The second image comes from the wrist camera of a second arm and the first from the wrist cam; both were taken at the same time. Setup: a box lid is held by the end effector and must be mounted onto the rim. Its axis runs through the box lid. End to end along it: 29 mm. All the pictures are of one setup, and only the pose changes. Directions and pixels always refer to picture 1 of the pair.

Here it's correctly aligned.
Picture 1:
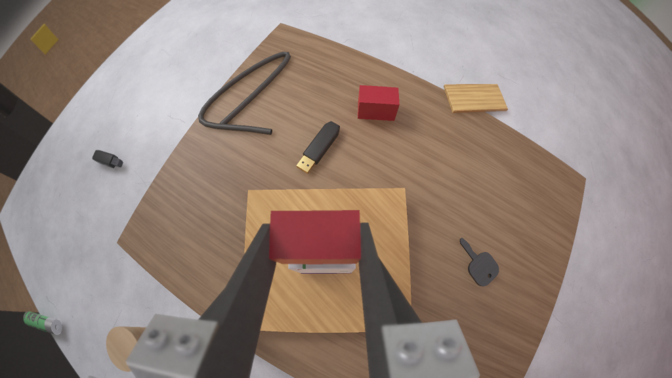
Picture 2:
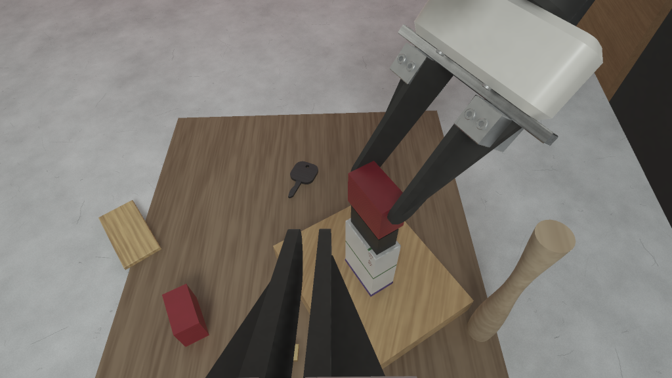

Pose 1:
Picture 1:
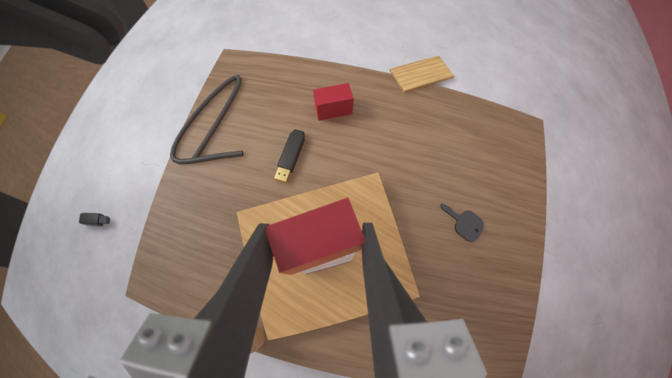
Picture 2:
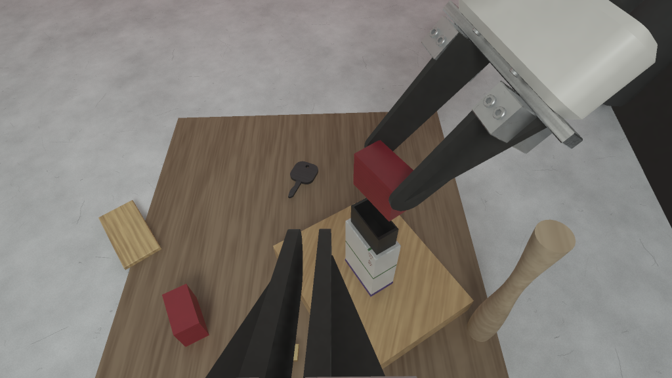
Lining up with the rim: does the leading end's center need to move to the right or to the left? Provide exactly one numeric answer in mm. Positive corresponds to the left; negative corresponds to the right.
+1.5
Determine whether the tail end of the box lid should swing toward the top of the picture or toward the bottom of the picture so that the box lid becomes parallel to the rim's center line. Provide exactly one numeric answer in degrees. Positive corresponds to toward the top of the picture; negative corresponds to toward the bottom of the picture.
0
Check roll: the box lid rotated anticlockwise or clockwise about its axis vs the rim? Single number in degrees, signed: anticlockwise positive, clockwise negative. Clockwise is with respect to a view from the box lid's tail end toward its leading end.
+4
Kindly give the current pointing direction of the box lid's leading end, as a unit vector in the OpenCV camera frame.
[0.01, 0.30, 0.96]

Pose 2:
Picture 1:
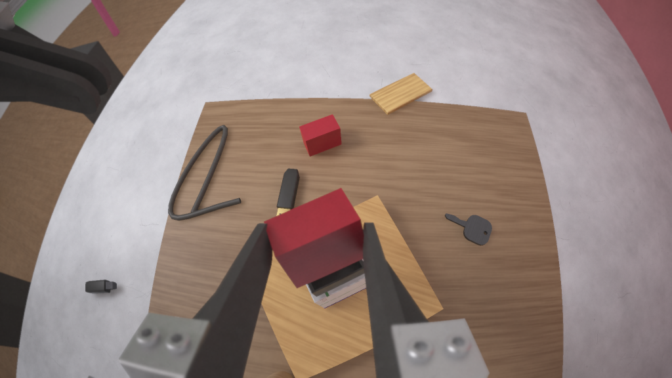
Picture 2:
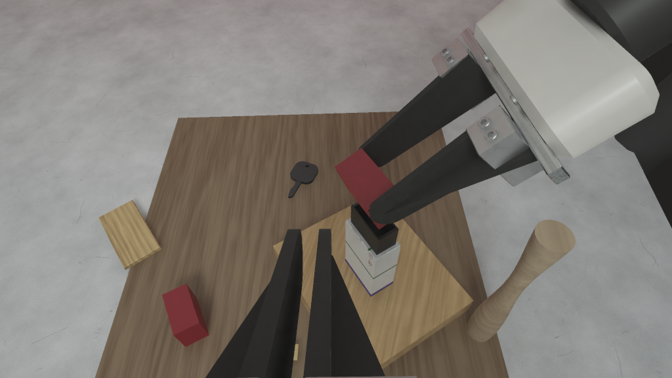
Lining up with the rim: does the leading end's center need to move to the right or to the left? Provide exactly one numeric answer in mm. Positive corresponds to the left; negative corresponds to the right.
-1.9
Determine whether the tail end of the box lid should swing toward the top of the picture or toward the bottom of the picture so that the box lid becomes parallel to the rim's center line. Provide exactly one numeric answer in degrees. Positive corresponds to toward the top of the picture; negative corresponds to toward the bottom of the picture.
-17
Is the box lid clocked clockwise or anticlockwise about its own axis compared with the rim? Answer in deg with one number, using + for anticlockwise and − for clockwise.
-1
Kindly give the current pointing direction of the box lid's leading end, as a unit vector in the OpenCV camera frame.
[0.19, 0.66, 0.73]

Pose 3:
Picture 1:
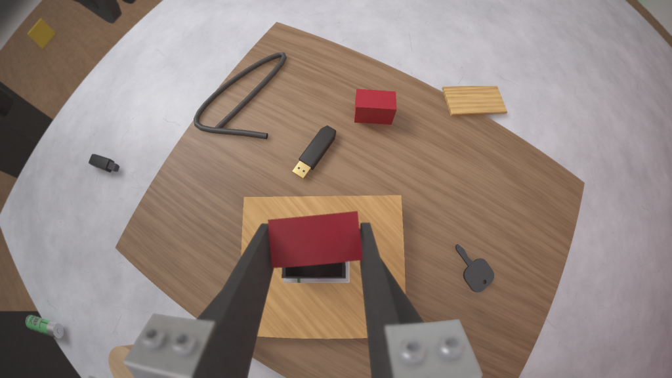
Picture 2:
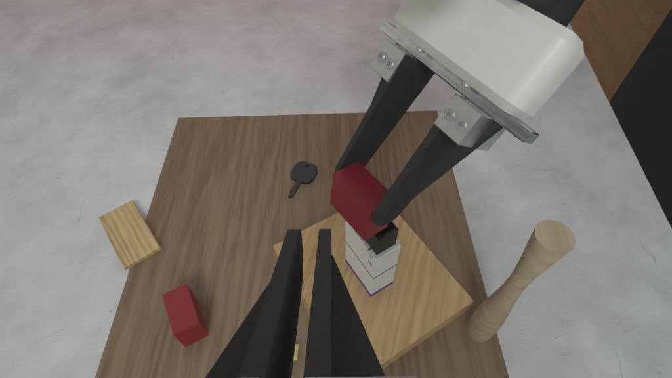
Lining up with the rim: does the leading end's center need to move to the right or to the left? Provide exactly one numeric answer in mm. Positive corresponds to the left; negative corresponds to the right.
+3.0
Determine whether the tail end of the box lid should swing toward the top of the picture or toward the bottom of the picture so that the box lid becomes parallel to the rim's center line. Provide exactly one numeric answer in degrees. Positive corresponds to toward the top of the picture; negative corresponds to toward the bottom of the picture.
+7
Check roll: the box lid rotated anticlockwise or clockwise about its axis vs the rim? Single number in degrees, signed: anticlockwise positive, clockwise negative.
+5
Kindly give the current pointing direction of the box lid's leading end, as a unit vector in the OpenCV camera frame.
[0.00, 0.14, 0.99]

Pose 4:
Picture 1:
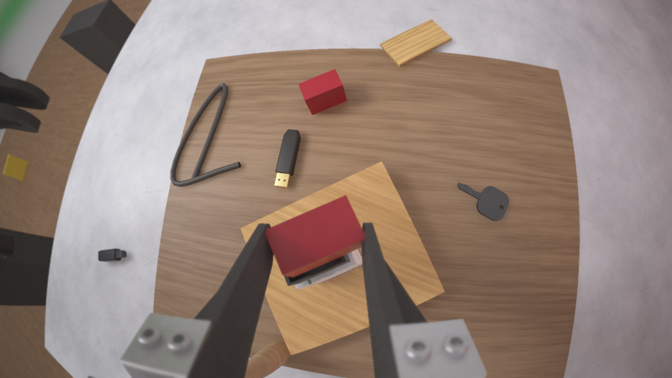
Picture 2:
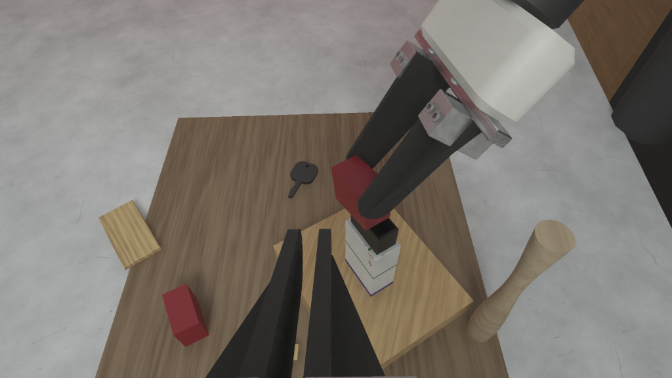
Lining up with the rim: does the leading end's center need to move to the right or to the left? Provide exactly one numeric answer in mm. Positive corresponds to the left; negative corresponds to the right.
+5.5
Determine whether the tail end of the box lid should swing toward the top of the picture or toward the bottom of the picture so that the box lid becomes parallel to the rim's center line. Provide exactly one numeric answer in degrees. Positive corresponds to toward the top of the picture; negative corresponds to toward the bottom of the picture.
-4
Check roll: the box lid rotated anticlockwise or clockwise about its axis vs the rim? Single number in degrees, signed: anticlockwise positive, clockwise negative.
+1
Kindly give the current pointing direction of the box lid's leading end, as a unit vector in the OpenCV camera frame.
[0.01, 0.30, 0.95]

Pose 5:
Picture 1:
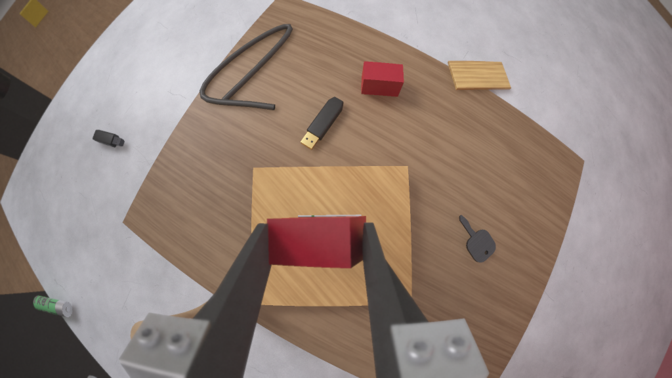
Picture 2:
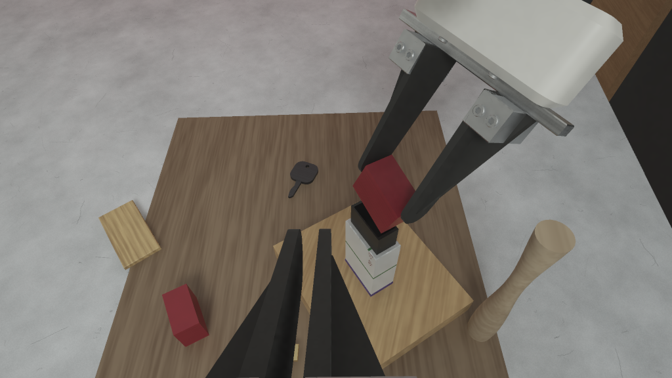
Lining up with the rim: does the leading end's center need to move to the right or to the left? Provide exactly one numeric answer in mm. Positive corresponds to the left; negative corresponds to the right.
+0.9
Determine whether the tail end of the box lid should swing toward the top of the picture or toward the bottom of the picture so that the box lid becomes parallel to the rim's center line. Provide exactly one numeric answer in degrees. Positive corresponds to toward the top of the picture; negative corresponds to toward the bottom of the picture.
+6
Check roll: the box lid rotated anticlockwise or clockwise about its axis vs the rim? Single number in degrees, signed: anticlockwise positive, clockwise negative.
0
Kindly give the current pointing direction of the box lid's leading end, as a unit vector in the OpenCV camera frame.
[0.31, 0.05, 0.95]
